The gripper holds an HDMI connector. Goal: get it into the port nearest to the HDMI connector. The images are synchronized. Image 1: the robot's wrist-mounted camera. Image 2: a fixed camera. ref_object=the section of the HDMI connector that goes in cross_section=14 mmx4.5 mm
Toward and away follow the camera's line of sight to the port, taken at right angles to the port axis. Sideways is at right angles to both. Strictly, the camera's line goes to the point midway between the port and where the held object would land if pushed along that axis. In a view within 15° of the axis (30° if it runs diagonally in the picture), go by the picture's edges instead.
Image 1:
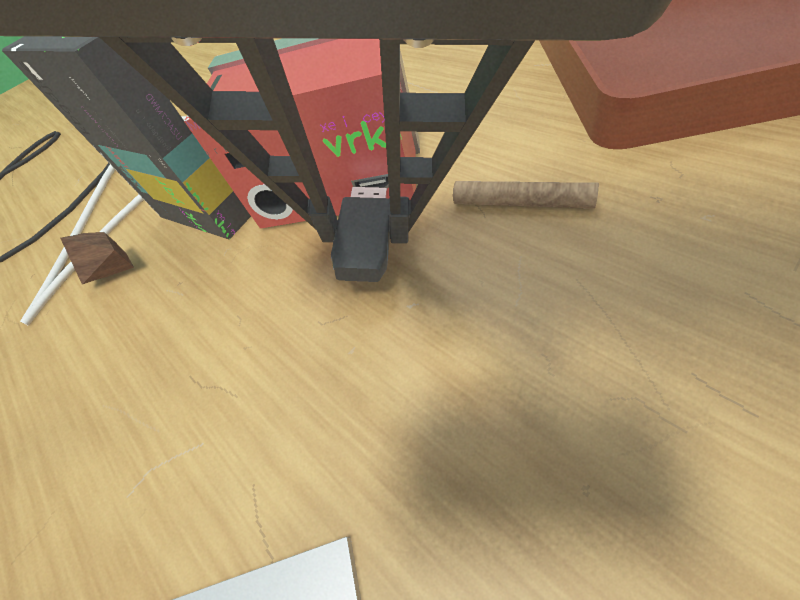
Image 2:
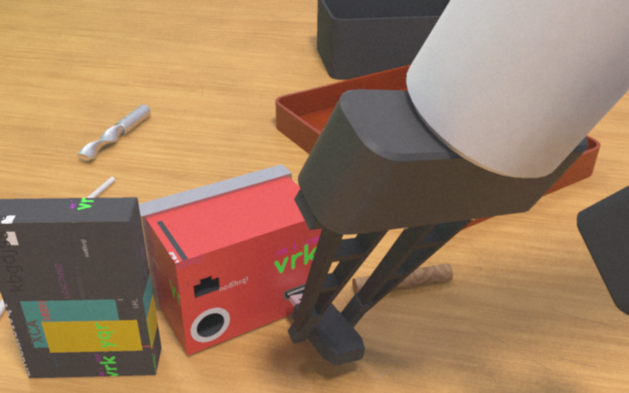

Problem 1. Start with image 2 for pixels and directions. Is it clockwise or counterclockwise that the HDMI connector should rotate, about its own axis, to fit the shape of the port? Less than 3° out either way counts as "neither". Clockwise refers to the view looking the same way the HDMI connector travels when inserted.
counterclockwise
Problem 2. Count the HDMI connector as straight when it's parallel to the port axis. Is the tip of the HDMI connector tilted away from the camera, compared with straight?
Yes
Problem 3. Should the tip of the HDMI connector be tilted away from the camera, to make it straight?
No
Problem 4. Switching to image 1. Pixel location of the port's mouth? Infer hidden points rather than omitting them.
(372, 184)
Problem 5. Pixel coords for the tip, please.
(369, 191)
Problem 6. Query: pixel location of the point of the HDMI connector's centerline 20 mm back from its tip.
(364, 224)
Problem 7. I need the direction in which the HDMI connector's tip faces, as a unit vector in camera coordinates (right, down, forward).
[0.05, -0.80, 0.59]
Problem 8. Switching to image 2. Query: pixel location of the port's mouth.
(298, 291)
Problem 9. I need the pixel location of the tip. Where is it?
(301, 297)
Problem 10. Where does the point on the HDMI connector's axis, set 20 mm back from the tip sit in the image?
(321, 321)
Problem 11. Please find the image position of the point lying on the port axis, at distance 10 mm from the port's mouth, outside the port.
(308, 303)
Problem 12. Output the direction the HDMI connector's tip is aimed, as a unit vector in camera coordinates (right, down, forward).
[-0.49, -0.46, 0.74]
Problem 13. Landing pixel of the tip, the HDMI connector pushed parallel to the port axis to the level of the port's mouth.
(296, 291)
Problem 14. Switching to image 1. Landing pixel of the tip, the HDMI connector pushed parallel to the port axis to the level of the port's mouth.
(370, 184)
